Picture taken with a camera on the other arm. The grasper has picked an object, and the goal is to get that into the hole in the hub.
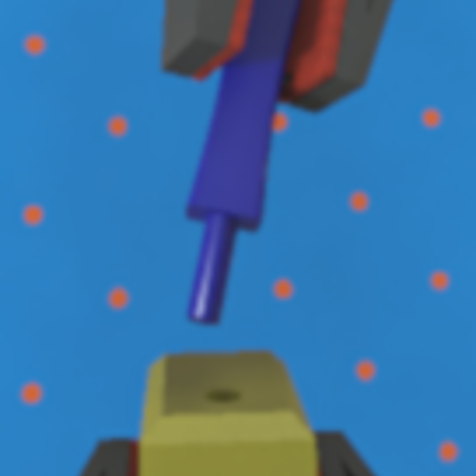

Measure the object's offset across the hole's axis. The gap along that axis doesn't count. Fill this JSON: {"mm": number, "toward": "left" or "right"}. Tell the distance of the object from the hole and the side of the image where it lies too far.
{"mm": 1.7, "toward": "left"}
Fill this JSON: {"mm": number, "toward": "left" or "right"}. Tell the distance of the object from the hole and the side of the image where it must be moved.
{"mm": 1.7, "toward": "right"}
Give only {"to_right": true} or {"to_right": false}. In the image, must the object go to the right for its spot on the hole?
{"to_right": true}
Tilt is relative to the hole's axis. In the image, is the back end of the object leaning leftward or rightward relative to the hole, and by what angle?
Rightward, 12°
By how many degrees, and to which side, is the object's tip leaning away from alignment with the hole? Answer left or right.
12 degrees, left
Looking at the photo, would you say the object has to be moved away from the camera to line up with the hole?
Yes
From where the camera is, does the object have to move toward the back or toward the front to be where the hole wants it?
back
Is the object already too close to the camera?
Yes
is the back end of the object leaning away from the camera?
yes
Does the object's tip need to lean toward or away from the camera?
It needs to lean away from the camera.
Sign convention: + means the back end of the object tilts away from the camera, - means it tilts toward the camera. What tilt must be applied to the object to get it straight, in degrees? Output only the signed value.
-16
